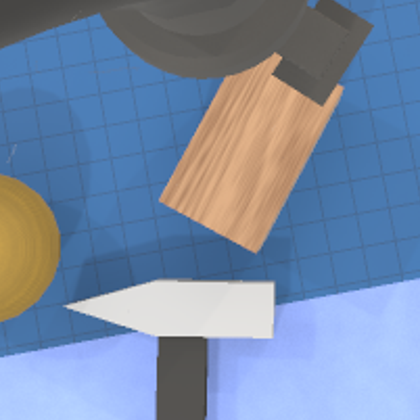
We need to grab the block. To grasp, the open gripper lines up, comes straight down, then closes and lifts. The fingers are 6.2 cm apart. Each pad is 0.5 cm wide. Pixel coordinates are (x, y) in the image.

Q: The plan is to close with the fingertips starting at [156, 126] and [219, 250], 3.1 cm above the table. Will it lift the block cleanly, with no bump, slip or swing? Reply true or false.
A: false
